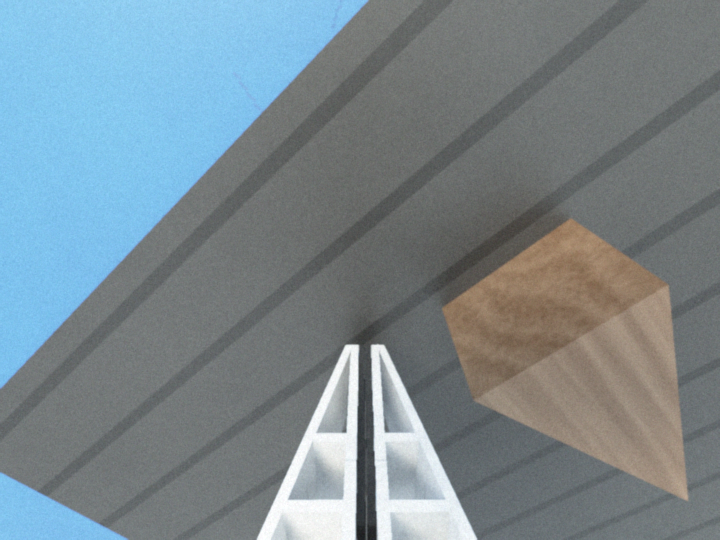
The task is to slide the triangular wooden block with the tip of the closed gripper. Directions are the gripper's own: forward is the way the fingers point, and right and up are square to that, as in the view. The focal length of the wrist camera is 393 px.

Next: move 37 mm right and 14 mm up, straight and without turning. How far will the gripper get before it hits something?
About 12 mm
